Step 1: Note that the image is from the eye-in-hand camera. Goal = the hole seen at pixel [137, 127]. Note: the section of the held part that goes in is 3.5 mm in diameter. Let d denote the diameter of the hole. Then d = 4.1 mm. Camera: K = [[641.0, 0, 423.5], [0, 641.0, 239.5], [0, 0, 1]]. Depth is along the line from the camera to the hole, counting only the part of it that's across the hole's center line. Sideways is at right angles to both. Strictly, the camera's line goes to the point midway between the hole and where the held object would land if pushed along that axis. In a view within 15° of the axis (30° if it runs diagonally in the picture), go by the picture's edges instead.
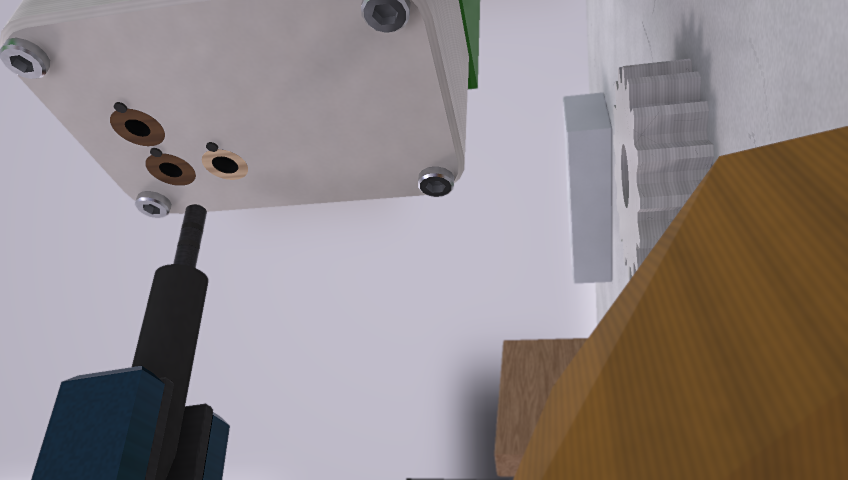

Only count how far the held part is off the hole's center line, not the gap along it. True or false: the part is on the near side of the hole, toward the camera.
False
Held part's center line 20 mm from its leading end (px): (174, 311)
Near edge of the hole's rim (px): (139, 120)
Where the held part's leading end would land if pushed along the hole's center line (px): (209, 170)
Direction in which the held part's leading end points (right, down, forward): [-0.03, -0.82, 0.57]
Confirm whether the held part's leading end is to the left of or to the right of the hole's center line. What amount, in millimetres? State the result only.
13 mm right
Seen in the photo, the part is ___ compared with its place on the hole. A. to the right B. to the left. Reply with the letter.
A
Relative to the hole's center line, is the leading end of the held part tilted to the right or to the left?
Left
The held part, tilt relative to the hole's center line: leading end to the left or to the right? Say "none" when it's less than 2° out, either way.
Left
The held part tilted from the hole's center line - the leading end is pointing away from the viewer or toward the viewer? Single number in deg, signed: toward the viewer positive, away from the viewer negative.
-3
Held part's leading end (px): (196, 208)
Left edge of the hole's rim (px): (124, 122)
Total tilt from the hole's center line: 6°
